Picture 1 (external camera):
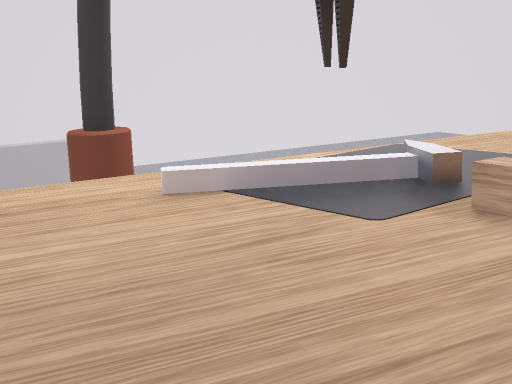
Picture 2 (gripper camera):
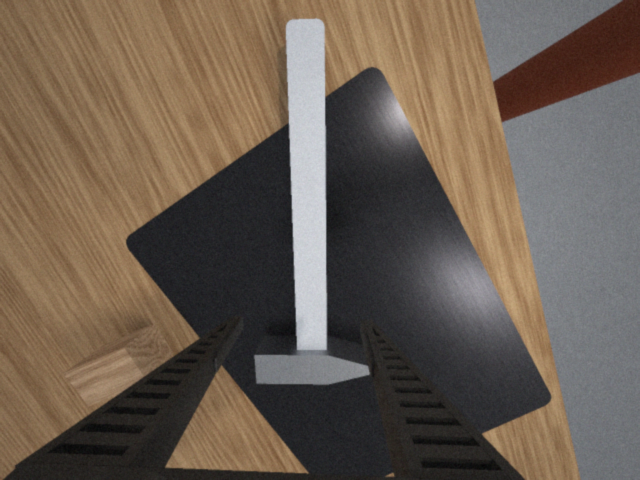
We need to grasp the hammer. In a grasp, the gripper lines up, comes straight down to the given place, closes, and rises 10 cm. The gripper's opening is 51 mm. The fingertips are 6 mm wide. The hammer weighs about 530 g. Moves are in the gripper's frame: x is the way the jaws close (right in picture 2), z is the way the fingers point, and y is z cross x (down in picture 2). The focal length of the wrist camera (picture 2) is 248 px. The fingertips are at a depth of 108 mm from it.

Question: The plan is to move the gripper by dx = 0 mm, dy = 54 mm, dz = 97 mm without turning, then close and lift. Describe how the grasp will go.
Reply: It's held firmly, and lifts cleanly.

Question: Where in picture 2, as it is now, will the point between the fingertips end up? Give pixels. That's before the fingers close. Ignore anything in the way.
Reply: (312, 319)

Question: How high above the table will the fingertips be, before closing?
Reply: 6 mm

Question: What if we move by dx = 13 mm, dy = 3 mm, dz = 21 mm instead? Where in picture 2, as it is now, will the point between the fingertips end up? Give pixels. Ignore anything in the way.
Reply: (331, 307)

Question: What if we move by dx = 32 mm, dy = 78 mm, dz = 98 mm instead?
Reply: (349, 344)

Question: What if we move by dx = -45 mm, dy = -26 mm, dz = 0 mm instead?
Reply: (194, 264)

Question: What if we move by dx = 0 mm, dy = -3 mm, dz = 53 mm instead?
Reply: (309, 275)
